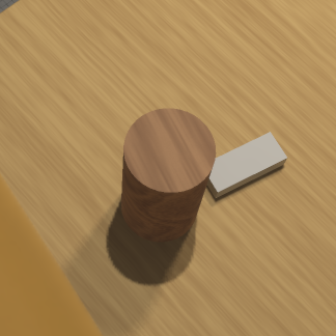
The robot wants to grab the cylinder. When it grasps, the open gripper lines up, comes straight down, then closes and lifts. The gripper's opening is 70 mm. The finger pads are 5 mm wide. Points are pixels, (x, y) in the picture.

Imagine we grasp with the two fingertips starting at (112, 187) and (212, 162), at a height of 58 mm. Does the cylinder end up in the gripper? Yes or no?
Yes
